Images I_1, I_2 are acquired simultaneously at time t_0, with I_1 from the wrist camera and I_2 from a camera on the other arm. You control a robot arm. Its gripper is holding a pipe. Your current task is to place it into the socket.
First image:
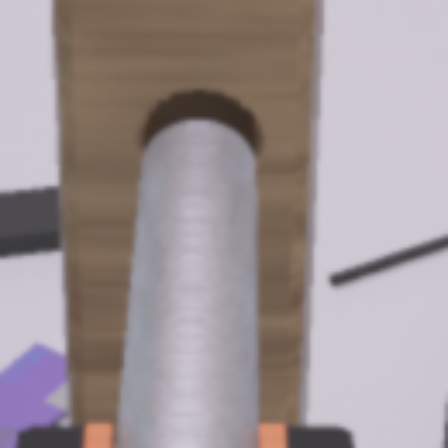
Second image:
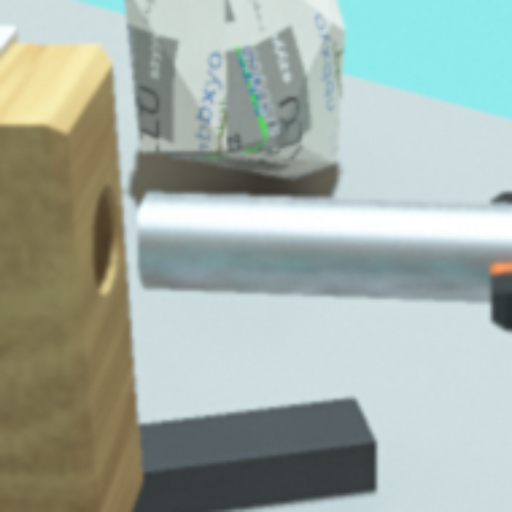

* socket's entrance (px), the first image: (199, 142)
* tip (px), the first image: (198, 169)
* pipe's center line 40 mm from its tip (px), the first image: (189, 399)
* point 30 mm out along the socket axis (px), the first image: (195, 298)
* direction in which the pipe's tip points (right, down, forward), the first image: [0.03, -0.47, 0.88]
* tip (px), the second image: (147, 241)
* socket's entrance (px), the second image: (105, 239)
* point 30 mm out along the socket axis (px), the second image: (328, 246)
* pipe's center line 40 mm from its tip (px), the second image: (448, 251)
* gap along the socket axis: 5.7 mm
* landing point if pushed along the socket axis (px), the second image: (105, 239)
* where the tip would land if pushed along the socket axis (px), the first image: (199, 142)
